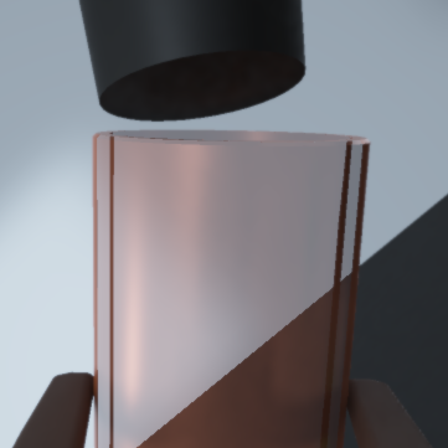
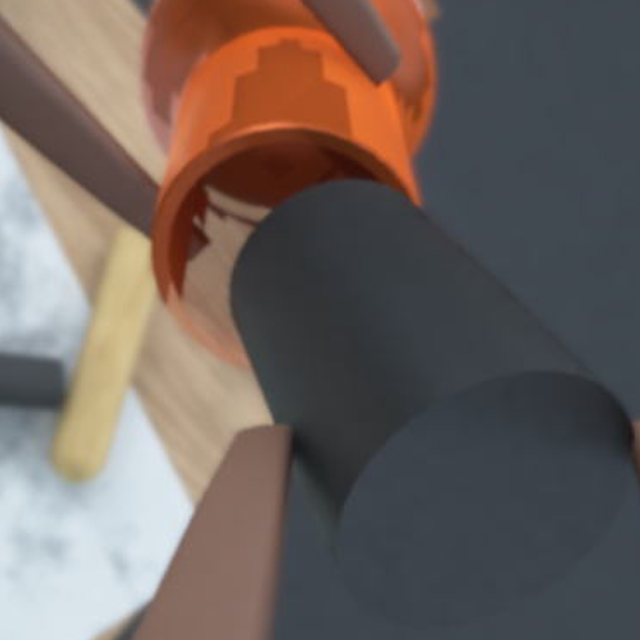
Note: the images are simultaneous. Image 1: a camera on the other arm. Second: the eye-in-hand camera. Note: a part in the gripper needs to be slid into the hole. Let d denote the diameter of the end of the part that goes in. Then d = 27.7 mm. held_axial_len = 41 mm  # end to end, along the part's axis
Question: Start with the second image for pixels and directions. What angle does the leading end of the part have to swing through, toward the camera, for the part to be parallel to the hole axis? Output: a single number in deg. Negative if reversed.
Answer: -7

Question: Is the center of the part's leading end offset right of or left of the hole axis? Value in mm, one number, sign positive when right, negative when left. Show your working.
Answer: Leading end at (334, 279), hole at (290, 258)
Gap along the axis ≈ 5.0 mm
Pushed straight in, it lands at (332, 261)
Its miss has a component of 42.8 px right
Scale that way ≈ 8.56 px/mm
Offset = 42.8 / 8.56 = 5.0 mm
Final answer: 5.0

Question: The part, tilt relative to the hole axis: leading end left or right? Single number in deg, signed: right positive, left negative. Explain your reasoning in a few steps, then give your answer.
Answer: Leading end at (334, 279)
30 mm back along its center line: (441, 436)
If it were straight, that would be at (346, 419)
The difference has a component of 96.5 px right
At about 10.63 px/mm, that's 96.5 / 10.63 = 9.1 mm
Its rear end leans asin(9.1 / 30) = 18° that way, so its leading end points left
Final answer: -18
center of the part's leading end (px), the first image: (201, 89)
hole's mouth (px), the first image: (229, 134)
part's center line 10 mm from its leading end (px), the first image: (191, 7)
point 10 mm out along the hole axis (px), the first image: (233, 44)
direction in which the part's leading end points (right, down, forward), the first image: [0.13, 0.99, 0.01]
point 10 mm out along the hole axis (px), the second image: (290, 296)
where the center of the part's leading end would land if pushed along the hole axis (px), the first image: (200, 133)

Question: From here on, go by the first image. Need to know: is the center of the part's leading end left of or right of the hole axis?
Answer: left
